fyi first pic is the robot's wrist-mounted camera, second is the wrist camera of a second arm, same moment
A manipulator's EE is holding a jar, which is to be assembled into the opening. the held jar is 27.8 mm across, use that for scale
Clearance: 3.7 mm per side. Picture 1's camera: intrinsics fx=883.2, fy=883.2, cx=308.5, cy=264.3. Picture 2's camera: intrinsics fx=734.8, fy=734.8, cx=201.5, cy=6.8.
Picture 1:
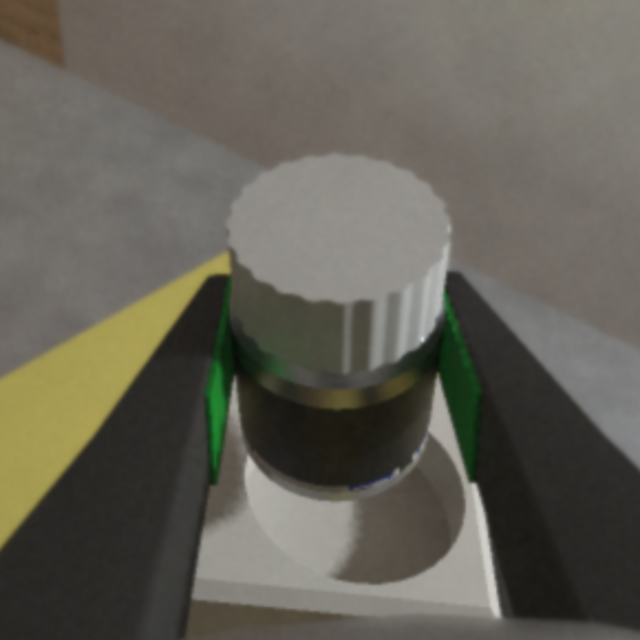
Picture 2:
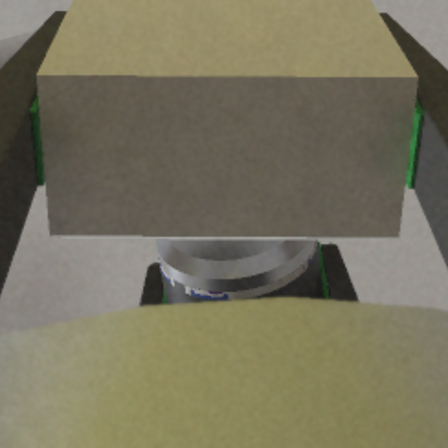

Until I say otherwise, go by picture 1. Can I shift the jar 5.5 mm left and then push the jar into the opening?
No. That move goes the wrong way. Swing the jar's back end 8° right and 7° away from the camera, pivoting on its leading end. Shift the jar 5.5 mm right. Then guide it straight in.
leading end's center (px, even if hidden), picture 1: [334, 426]
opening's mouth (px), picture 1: [356, 482]
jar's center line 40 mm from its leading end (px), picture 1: [338, 227]
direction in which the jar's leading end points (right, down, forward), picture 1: [0.01, 0.72, 0.70]
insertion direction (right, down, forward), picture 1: [-0.15, 0.76, 0.63]
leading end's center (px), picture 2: [233, 218]
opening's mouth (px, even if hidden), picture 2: [202, 164]
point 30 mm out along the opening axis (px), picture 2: [201, 307]
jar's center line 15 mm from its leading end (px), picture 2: [244, 291]
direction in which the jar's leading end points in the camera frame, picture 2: [-0.15, -0.95, -0.27]
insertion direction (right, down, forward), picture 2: [0.01, -0.94, -0.35]
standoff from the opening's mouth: 11.4 mm
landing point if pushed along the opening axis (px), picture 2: [234, 161]
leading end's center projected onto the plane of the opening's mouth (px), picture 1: [322, 473]
